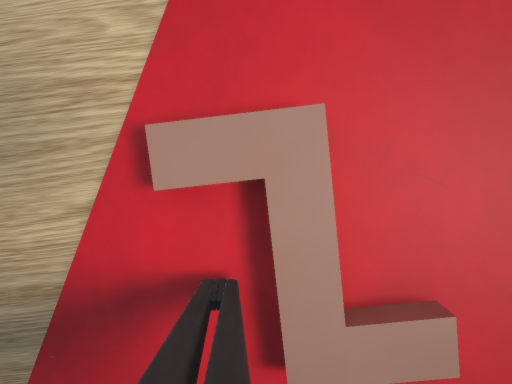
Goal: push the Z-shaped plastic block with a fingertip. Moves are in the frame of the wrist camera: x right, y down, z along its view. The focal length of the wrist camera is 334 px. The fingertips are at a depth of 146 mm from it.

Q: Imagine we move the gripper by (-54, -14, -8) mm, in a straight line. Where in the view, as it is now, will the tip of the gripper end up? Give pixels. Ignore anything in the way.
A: (88, 254)

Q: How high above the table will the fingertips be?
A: 13 mm

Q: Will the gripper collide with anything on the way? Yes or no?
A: No

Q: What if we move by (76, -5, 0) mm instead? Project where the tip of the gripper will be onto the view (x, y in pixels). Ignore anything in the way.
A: (393, 272)
